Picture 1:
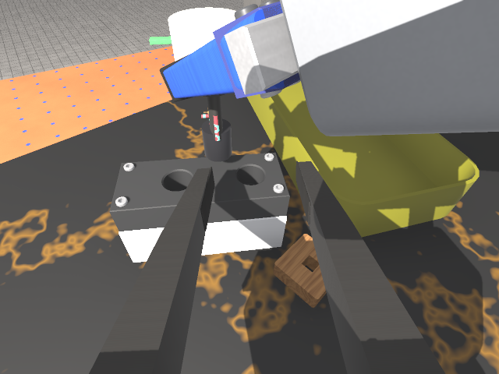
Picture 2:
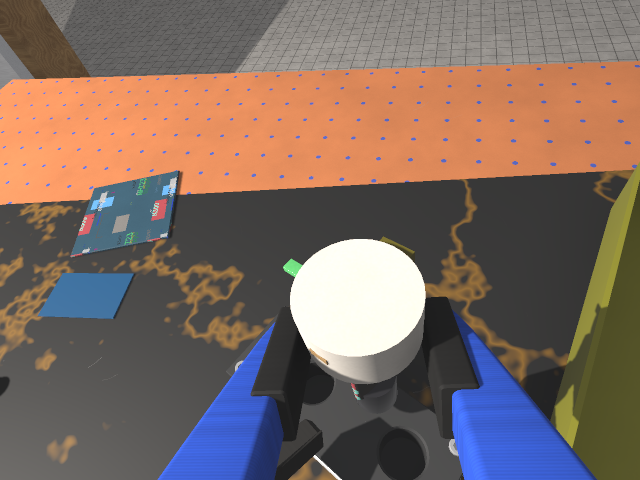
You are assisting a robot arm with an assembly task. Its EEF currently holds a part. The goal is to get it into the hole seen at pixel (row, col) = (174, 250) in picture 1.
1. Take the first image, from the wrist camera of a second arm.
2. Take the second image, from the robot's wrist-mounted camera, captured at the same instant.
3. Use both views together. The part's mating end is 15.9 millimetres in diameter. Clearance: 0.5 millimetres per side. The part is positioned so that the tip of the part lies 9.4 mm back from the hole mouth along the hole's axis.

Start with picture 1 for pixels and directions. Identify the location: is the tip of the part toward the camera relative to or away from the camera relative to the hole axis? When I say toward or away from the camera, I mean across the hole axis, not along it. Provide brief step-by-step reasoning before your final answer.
Tip at (218, 153), hole at (250, 174)
Gap along the axis ≈ 9.4 mm
Pushed straight in, it lands at (219, 165)
Its miss has a component of 9.0 px away from the camera
Scale that way ≈ 1.12 px/mm
Offset = 9.0 / 1.12 = 8.0 mm
So: Away

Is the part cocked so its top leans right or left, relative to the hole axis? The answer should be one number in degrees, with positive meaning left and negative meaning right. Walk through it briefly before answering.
Tip at (218, 153)
50 mm back along its center line: (211, 69)
If it were straight, that would be at (213, 69)
The difference has a component of 2.2 px left
At about 2.17 px/mm, that's 2.2 / 2.17 = 1.0 mm
Its top leans asin(1.0 / 50) = 1° that way, so its tip points right
So: 1

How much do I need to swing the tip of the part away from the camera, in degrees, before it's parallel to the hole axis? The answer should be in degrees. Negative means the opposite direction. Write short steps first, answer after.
If it were straight, the part would be seen about 51° from end-on
It's seen about 51° from end-on
Its top leans 51 - 51 = 0°
So: 0
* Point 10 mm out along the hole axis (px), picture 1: (251, 161)
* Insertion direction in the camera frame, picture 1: [-0.03, 0.70, 0.72]
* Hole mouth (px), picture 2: (402, 453)
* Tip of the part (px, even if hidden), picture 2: (375, 391)
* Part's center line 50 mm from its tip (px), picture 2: (363, 331)
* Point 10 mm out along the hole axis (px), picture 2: (402, 447)
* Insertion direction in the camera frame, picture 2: [0.16, 0.61, 0.78]
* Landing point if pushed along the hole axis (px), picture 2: (377, 399)

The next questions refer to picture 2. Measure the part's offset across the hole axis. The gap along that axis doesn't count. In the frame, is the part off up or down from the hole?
up

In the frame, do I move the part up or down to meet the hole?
down
